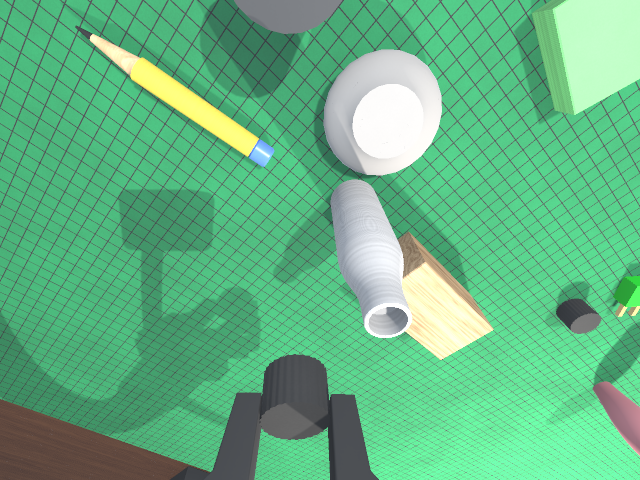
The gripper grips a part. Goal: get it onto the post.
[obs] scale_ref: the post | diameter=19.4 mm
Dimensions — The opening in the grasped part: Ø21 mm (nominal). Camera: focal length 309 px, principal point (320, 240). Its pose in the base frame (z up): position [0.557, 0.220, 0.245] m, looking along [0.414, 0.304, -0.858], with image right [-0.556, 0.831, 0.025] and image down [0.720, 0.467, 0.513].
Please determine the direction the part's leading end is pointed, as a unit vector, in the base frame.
[0.00, -0.05, -1.00]

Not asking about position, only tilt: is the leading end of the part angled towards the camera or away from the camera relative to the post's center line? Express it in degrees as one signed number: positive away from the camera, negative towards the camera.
-2

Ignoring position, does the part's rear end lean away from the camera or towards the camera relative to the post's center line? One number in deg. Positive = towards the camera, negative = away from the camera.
-2

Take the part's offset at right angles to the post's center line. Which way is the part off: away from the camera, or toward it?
away

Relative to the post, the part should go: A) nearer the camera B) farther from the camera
A

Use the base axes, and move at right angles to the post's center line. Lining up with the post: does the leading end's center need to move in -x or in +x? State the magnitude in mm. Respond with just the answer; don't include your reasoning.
-x, 38 mm

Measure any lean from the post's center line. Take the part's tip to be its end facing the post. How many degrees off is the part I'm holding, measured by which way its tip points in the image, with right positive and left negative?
-2°

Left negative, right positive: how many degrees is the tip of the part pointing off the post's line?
-2°

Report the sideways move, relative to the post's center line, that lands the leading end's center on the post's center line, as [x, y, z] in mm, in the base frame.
[-37.6, 19.7, 0.0]

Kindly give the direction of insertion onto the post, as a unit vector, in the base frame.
[0.00, 0.00, -1.00]

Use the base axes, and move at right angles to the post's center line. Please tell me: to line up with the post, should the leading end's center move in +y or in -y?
+y

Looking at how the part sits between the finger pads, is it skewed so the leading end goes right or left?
left

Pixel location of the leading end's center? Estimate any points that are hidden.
(295, 374)

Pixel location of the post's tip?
(388, 321)

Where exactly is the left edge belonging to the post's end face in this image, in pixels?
(363, 324)

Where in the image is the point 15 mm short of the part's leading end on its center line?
(295, 411)

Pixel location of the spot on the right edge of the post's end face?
(412, 319)

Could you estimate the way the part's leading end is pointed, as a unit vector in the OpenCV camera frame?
[-0.07, -0.53, 0.84]

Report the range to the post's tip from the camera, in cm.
13.1 cm

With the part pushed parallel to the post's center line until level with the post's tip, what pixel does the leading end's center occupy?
(296, 357)
